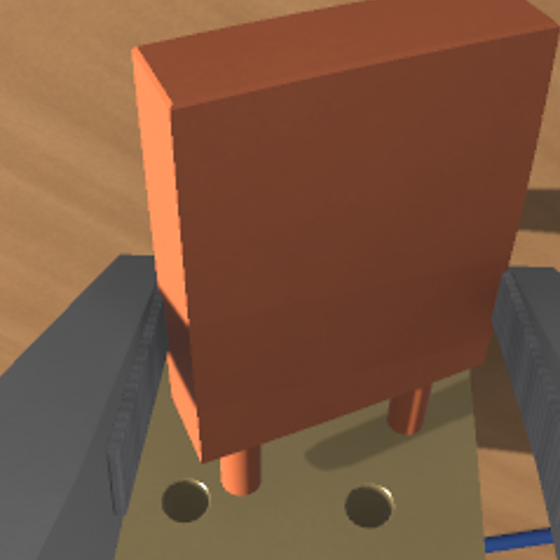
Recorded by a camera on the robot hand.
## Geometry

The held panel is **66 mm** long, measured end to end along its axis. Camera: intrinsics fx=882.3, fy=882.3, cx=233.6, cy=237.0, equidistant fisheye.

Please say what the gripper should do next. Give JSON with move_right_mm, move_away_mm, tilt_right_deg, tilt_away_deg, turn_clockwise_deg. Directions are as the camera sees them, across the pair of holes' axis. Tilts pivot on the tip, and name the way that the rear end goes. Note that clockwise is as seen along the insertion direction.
{"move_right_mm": -6.7, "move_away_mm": -7.6, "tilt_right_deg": -1, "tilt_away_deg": -6, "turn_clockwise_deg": 26}

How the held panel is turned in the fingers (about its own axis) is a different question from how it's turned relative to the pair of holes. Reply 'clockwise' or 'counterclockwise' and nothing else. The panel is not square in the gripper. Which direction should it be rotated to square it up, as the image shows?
clockwise

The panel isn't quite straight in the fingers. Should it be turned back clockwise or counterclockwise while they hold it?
It should be turned back clockwise, 26 degrees.

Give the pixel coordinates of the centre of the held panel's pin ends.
(325, 451)

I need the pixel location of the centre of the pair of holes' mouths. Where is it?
(277, 504)

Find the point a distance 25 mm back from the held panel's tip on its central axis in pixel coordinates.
(336, 334)

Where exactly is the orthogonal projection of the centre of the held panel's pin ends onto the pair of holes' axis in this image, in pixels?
(277, 498)

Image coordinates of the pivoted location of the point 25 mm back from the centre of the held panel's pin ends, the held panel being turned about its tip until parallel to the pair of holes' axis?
(331, 352)

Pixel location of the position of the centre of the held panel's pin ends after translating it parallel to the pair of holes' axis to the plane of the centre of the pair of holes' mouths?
(325, 457)
